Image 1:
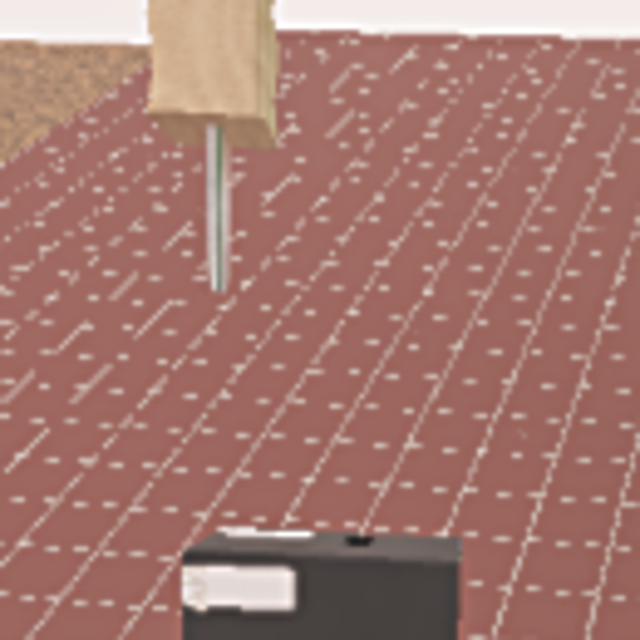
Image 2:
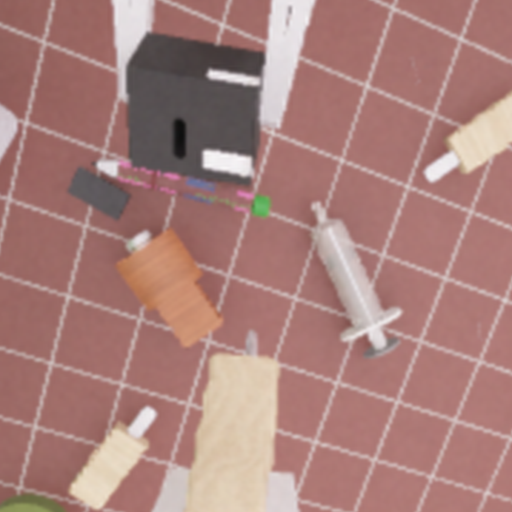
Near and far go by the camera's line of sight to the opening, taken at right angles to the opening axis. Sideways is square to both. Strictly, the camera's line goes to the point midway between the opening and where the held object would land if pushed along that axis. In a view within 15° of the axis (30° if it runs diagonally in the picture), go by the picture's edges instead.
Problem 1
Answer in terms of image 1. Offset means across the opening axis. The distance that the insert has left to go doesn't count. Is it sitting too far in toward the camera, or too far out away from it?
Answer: Too far out away from it
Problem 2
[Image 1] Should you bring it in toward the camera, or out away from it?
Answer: In toward the camera
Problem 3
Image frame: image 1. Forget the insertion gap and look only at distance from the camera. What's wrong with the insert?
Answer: Too far from the camera.
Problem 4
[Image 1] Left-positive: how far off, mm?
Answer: 16 mm
